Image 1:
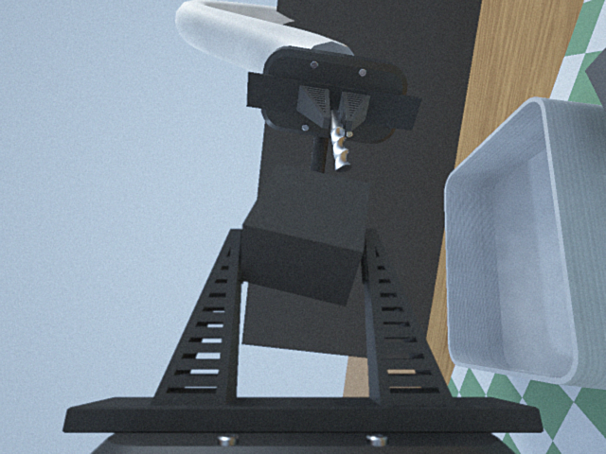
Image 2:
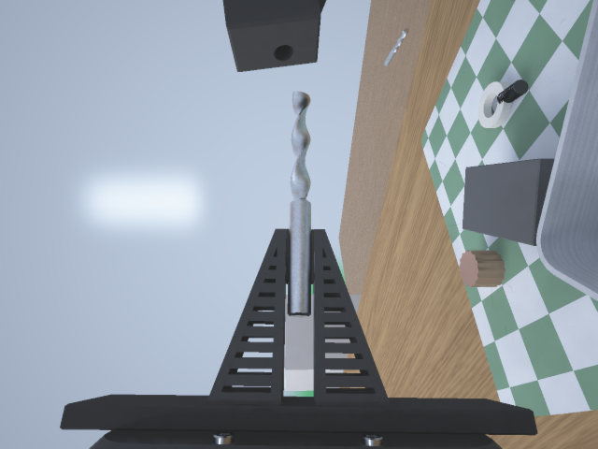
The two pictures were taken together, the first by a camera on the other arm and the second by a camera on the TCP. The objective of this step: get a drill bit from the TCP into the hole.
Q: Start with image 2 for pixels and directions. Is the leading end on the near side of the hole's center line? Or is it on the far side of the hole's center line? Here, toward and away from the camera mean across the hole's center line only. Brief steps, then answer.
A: Image 2: leading end at [301, 94], hole at [284, 53]
Image 1: leading end at [344, 168], hole at [327, 192]
Let g be the gap along the axis, d the offset away from image 2's camera, and s the offset to the right in image 2
s ≈ 4.0 mm
In image 2 it looks 16.2 mm out along the axis: 0.74 g + 0.67 d - 0.01 s = 16.2
In image 1 it looks 12.2 mm out along the axis: 0.54 g + 0.84 d - 0.04 s = 12.2
Solving: g = 20.6 mm, d = 1.5 mm
Final answer: Far side
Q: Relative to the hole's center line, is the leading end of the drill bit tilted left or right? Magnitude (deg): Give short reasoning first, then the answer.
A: Leading end at [301, 94]
50 mm back along its center line: [300, 205]
If it were straight, that would be at [322, 209]
The difference has a component of 20.9 px left
At about 2.74 px/mm, that's 20.9 / 2.74 = 7.6 mm
Its rear end leans asin(7.6 / 50) = 9° that way, so its leading end points right
Final answer: 9° right
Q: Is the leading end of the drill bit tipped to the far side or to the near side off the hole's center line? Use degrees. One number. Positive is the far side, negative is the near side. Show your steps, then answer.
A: If it were straight, the drill bit would be seen about 54° from end-on
It's seen about 48° from end-on
Its rear end leans 54 - 48 = 6° to the near side, so its leading end points to the far side
Final answer: 6
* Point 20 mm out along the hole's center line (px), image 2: [291, 93]
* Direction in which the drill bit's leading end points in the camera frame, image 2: [0.01, -0.93, 0.36]
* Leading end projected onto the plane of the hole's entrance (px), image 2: [294, 54]
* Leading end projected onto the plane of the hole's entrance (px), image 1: [338, 192]
